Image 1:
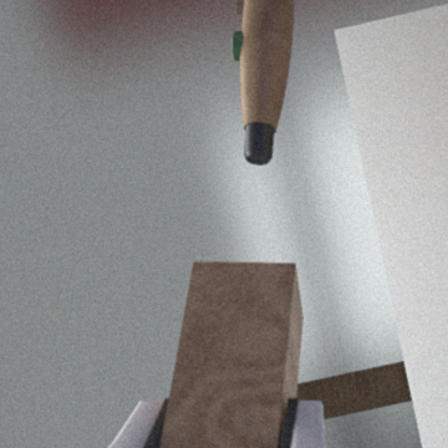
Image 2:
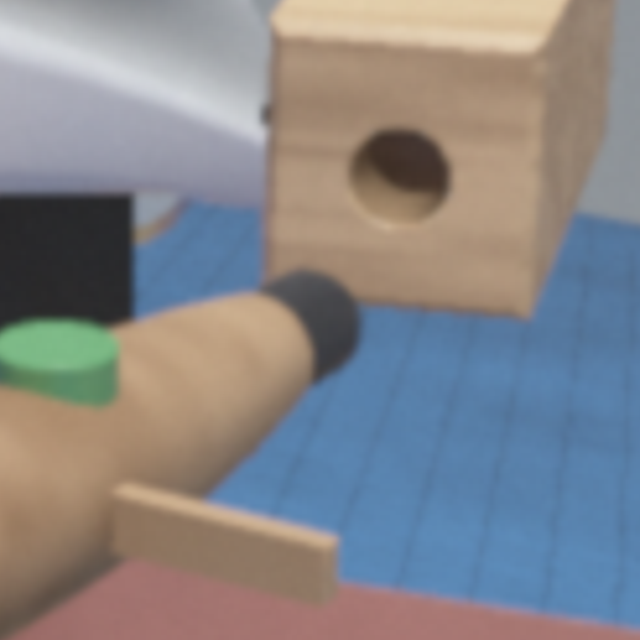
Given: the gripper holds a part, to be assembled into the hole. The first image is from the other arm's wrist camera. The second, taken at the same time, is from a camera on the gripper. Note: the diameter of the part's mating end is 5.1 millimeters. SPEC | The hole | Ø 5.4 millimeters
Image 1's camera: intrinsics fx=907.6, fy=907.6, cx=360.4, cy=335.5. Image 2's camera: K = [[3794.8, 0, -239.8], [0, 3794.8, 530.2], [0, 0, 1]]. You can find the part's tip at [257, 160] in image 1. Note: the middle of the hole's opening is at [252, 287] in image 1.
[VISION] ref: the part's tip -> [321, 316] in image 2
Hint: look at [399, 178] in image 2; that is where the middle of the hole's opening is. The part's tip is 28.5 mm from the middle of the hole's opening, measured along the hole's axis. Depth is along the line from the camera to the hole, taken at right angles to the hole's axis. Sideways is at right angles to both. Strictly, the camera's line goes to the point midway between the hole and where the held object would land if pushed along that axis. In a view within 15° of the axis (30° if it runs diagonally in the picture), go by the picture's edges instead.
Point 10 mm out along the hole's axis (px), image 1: [259, 238]
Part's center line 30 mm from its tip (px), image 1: [269, 10]
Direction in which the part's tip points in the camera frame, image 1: [-0.04, 0.97, -0.26]
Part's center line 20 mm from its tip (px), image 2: [86, 456]
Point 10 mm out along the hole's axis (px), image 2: [366, 237]
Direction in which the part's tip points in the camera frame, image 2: [0.60, -0.33, 0.73]
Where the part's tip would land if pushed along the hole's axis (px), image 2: [421, 138]
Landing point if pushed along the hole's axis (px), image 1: [239, 291]
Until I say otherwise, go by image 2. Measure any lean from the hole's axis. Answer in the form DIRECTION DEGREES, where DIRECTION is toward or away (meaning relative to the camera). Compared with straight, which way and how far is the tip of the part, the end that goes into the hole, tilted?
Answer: toward 9
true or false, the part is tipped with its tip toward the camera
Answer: true
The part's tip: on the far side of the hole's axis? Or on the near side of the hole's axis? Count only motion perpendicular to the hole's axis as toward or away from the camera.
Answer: Near side
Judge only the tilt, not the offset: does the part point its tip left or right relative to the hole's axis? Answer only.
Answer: Right
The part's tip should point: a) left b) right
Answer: a
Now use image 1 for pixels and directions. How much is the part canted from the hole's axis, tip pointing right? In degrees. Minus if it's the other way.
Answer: 3
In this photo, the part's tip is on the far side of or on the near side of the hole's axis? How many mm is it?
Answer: Far side, 1.5 mm
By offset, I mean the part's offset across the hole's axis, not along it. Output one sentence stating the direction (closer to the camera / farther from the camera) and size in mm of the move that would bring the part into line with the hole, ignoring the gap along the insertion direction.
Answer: Move it 1.5 mm closer to the camera.
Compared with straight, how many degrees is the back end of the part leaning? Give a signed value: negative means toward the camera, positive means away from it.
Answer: -18°
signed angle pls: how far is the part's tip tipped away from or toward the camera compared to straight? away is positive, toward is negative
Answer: +18°
